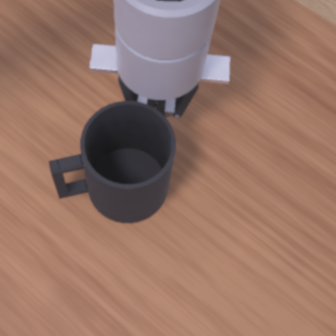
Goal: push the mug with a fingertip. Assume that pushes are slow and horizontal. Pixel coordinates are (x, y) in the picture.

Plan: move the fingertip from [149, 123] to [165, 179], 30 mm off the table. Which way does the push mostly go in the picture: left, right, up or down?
down

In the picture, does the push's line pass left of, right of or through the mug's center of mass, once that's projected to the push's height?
Right of it

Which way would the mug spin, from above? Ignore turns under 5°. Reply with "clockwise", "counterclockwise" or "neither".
clockwise
